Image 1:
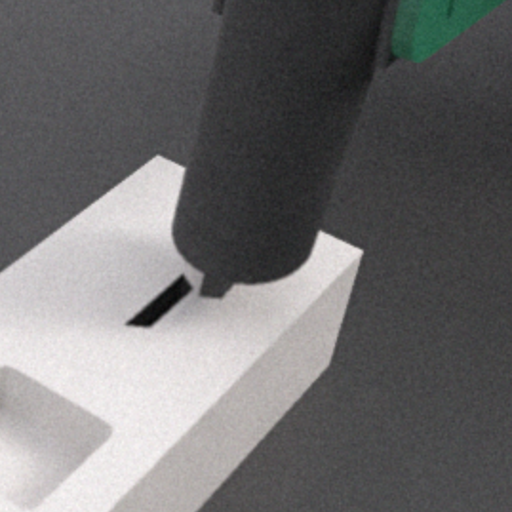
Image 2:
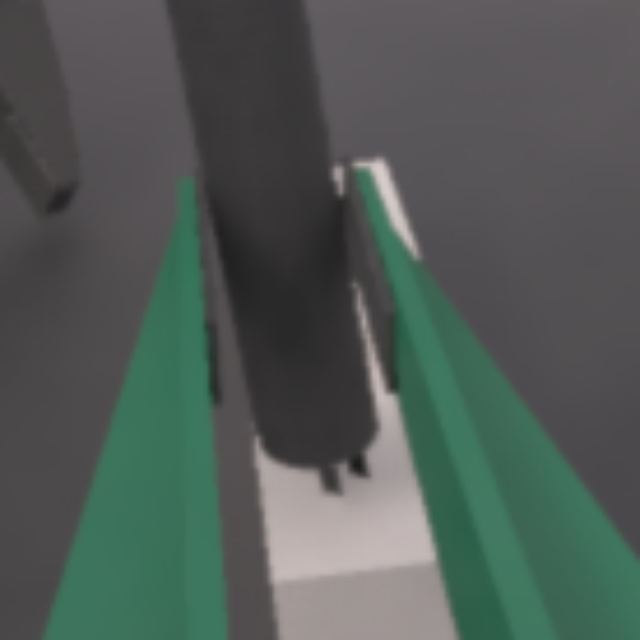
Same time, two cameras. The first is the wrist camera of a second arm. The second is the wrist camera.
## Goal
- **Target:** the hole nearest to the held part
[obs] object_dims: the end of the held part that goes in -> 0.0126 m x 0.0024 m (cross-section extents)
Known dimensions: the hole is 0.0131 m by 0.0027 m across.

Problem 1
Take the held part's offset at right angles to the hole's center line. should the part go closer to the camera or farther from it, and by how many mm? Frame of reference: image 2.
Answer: farther from the camera, 7.6 mm
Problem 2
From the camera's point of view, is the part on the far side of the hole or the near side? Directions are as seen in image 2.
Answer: The near side
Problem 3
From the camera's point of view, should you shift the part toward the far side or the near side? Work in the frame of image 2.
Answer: The far side
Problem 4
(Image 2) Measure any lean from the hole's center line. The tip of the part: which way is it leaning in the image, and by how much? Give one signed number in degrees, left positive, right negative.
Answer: -4°
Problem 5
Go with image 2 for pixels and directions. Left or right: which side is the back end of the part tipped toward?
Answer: Left
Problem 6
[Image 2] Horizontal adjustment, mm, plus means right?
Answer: 4.1 mm
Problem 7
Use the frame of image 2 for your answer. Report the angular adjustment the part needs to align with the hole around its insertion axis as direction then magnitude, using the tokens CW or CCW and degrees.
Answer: CW 4
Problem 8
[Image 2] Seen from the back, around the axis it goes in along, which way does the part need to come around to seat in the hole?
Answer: Clockwise
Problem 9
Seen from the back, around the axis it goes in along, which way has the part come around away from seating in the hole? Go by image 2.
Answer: Counterclockwise
